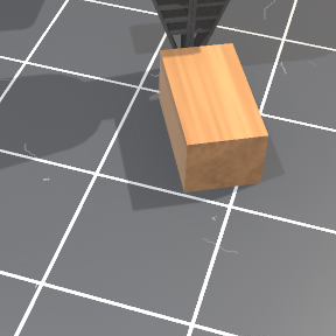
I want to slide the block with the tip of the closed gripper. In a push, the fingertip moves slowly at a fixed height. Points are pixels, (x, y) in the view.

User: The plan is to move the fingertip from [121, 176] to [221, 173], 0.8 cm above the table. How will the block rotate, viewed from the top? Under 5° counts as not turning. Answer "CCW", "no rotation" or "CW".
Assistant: CCW
